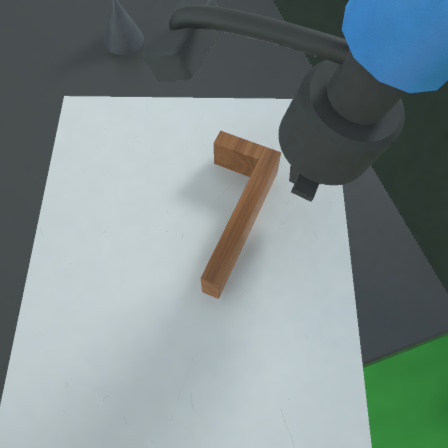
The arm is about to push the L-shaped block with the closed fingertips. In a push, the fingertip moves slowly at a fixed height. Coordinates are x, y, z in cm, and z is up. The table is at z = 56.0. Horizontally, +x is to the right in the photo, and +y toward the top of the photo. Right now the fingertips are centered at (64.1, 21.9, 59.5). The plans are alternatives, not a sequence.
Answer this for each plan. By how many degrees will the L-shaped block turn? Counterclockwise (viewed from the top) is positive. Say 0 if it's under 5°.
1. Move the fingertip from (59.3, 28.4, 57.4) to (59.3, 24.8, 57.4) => 0
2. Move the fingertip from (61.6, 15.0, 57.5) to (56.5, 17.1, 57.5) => -26
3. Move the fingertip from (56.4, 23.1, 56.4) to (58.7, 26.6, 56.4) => -12
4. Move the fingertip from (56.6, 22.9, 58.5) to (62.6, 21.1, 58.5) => -22
